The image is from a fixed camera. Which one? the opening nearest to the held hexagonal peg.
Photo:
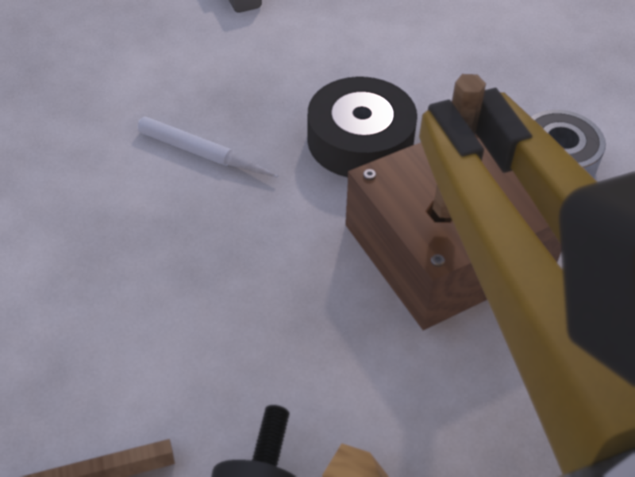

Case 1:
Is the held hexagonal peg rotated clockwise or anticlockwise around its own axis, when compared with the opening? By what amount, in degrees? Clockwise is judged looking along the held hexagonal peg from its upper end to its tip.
Clockwise, 2°
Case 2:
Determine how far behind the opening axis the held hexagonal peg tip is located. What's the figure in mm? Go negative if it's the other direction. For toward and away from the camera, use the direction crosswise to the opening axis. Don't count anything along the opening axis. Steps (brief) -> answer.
Tip at (445, 208), opening at (441, 211)
Gap along the axis ≈ 7.1 mm
Pushed straight in, it lands at (443, 222)
Its miss has a component of 10.6 px toward the viewer
Scale that way ≈ 2.24 px/mm
Offset = 10.6 / 2.24 = 4.7 mm
Answer: -4.7
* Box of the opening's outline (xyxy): [427, 201, 455, 221]
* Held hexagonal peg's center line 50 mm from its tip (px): (468, 94)
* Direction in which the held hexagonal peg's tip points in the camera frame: [-0.01, 0.63, 0.78]
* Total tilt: 0°
